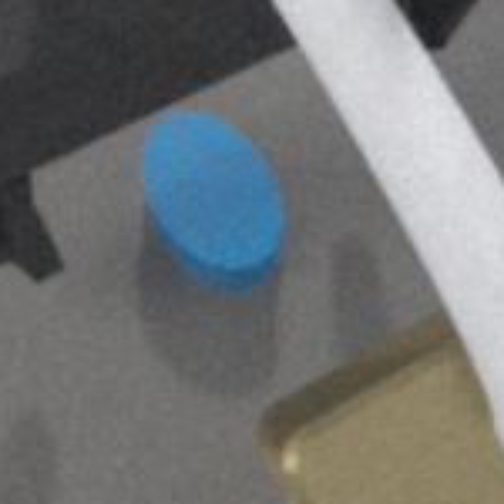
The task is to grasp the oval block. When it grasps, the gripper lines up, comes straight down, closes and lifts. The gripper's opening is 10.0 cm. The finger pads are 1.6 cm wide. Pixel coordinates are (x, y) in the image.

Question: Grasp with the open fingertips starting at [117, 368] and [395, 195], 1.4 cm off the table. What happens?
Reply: It slips out as the fingers close.
